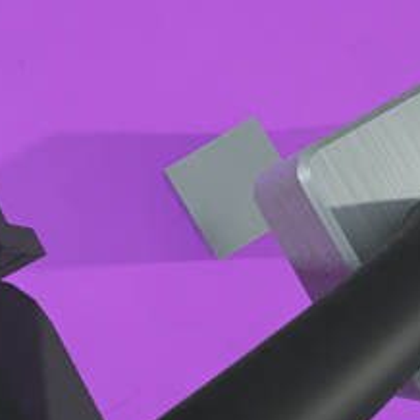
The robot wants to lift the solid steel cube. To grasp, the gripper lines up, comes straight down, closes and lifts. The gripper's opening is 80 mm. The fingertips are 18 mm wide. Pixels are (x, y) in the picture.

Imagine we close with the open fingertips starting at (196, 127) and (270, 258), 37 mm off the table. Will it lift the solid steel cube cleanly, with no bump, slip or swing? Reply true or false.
true
